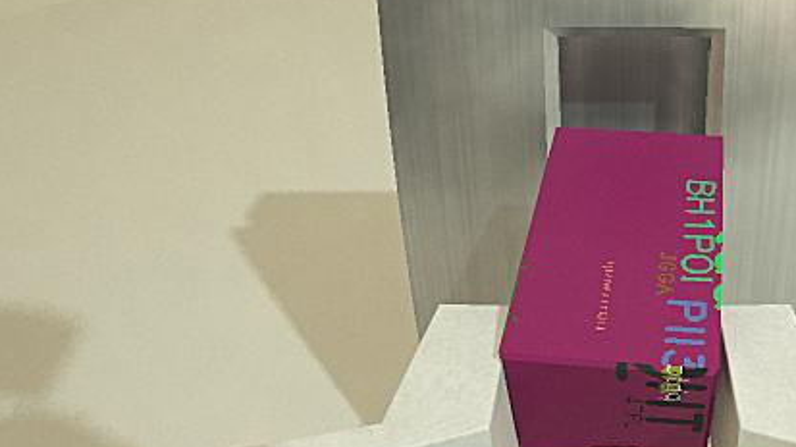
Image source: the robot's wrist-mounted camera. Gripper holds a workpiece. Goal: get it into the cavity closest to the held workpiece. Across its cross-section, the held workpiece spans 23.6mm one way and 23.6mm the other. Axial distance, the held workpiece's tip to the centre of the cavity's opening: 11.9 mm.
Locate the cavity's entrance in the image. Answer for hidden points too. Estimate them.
(634, 112)
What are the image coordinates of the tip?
(639, 191)
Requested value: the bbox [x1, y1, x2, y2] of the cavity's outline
[556, 39, 712, 181]
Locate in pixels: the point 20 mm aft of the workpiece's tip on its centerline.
(626, 291)
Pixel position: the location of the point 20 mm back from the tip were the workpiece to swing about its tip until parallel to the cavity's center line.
(643, 258)
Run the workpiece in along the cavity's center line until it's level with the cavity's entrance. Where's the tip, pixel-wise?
(637, 160)
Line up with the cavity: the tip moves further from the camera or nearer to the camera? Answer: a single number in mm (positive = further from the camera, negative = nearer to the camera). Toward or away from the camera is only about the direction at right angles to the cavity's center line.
-8.3
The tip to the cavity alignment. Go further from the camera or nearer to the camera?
nearer
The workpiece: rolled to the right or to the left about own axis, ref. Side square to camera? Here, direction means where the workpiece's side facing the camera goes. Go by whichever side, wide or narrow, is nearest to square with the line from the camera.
left
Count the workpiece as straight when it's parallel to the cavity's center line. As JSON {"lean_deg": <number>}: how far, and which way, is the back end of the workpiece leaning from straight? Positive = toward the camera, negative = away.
{"lean_deg": -16}
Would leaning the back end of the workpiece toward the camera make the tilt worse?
No
